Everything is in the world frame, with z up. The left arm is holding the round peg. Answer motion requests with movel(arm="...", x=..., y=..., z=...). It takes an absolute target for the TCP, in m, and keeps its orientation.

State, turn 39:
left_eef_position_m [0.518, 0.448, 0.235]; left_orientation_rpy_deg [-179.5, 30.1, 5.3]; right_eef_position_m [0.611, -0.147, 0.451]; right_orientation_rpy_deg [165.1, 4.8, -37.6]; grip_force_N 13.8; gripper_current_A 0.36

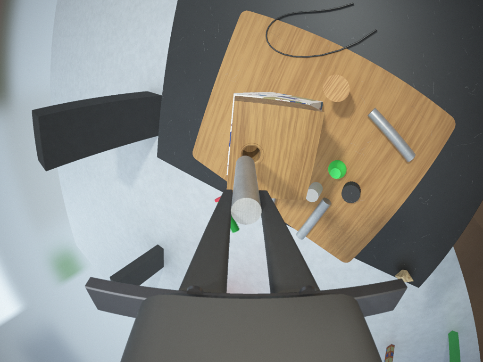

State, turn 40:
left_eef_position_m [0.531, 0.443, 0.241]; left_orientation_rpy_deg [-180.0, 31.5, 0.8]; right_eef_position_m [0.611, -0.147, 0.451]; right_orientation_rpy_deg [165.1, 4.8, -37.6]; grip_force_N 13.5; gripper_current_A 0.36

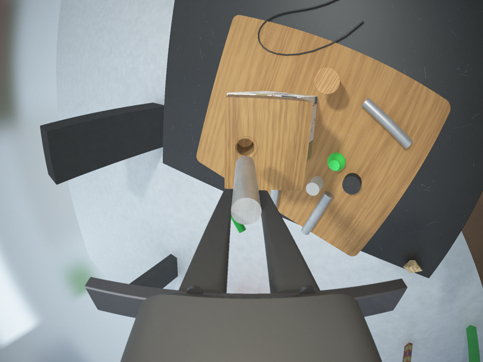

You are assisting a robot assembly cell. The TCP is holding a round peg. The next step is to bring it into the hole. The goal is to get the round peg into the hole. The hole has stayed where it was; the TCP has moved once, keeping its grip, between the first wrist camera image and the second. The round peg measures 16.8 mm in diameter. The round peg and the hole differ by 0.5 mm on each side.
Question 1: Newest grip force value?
13.5 N
